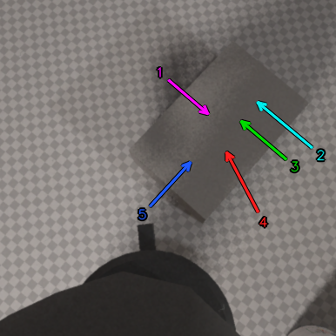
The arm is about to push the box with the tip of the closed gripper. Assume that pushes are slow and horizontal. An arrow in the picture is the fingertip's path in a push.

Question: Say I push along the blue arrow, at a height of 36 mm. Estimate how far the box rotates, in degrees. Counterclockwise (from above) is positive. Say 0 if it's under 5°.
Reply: 0
